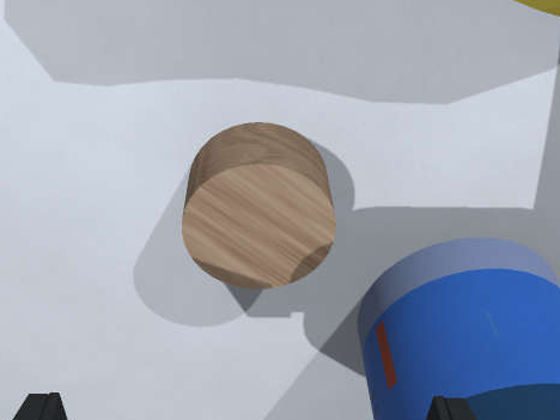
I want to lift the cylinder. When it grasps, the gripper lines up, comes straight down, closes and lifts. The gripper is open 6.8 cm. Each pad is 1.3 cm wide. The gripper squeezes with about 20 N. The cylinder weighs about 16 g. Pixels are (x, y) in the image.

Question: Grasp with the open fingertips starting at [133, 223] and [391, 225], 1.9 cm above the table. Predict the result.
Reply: It's held firmly, and lifts cleanly.
